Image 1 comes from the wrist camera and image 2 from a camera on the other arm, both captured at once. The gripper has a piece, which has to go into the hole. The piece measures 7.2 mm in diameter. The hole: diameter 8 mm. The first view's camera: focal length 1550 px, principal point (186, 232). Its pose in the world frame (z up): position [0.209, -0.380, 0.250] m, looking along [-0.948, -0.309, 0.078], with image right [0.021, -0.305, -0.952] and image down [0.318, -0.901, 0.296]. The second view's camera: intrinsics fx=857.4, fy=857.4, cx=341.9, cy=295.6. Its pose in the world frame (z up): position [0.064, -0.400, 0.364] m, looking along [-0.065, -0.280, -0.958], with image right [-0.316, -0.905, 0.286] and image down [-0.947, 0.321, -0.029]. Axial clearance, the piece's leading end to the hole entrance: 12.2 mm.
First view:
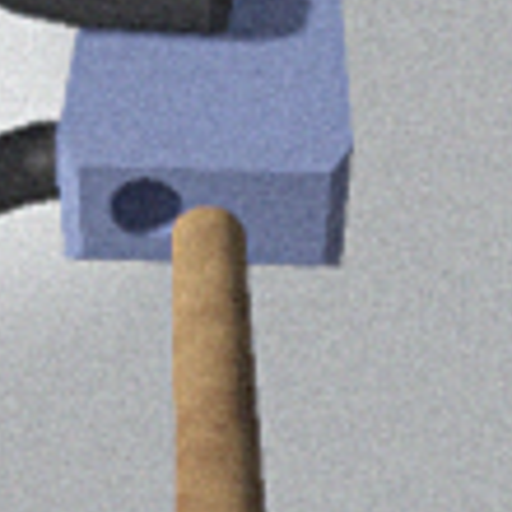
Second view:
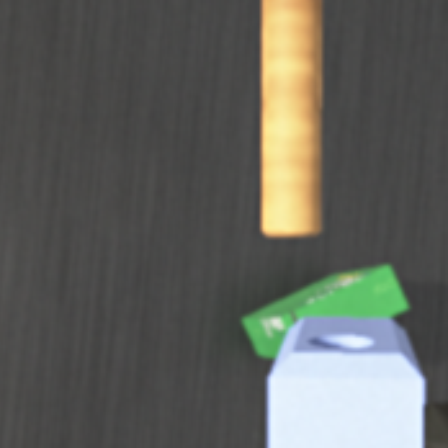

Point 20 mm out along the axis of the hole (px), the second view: (342, 171)
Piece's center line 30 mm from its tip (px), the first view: (218, 457)
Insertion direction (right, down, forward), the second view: [-0.01, 0.99, 0.13]
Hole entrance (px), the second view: (340, 341)

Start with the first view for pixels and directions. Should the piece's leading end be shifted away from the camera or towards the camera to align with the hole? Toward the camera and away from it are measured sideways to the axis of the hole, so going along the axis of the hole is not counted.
Away
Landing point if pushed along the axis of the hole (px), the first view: (211, 160)
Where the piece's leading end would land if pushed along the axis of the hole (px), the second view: (290, 331)
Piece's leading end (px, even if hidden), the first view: (208, 233)

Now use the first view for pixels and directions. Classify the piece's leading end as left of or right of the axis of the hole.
Right

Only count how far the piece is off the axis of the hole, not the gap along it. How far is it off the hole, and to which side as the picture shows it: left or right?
6.4 mm to the right

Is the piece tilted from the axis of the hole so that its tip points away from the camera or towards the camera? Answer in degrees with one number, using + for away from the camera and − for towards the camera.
0
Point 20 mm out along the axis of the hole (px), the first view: (134, 333)

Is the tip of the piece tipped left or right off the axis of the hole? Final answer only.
Left

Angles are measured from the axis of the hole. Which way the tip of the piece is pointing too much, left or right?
It points too much to the left.
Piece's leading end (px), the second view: (291, 235)
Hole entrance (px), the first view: (146, 208)

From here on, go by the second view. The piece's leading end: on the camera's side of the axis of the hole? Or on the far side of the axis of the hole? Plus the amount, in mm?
Far side, 7.0 mm

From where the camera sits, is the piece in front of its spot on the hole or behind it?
behind
